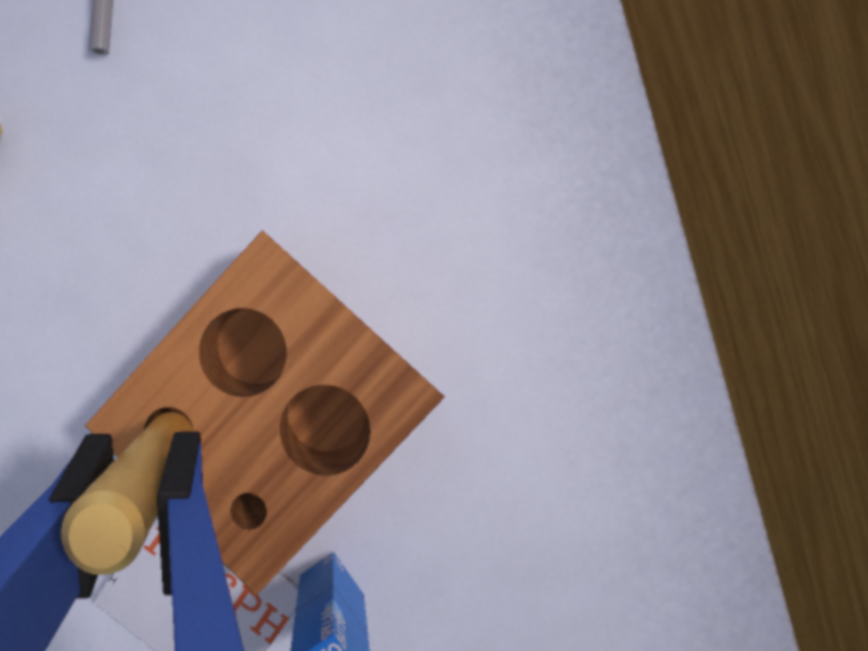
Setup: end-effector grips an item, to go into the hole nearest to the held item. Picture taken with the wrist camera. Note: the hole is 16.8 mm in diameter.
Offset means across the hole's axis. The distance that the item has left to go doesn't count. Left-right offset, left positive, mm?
-1.3 mm
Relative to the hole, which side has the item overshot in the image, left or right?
Right
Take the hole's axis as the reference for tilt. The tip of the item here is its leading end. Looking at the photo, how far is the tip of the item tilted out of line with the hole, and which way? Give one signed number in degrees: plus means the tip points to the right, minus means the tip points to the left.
-7.2°
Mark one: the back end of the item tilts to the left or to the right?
right
